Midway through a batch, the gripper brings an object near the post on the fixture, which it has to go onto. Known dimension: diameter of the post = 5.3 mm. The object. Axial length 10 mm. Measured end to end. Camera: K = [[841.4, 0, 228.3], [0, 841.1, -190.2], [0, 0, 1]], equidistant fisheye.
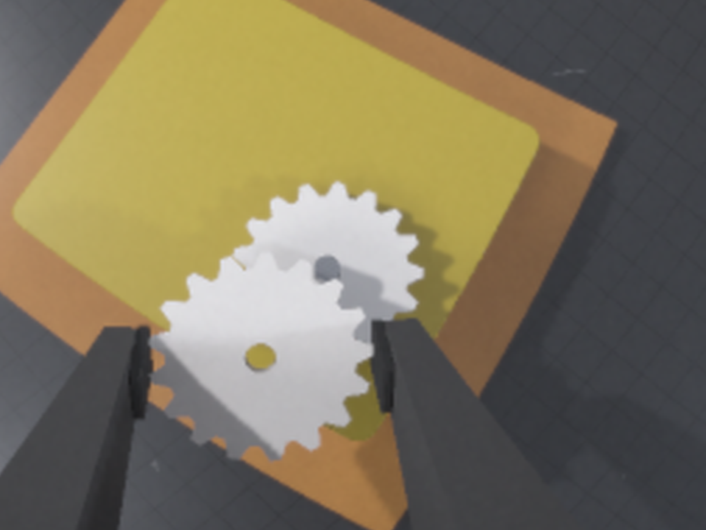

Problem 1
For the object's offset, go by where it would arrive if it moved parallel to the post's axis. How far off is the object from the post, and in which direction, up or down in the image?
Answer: 17.2 mm down

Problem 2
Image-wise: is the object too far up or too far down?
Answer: Too far down

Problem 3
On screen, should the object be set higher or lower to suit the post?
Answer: higher

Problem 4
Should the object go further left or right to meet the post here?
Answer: right

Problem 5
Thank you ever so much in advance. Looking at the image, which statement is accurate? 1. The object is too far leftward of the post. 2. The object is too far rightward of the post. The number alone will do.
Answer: 1

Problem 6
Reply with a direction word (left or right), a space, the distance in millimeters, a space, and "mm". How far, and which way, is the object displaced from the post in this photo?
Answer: left 12.8 mm
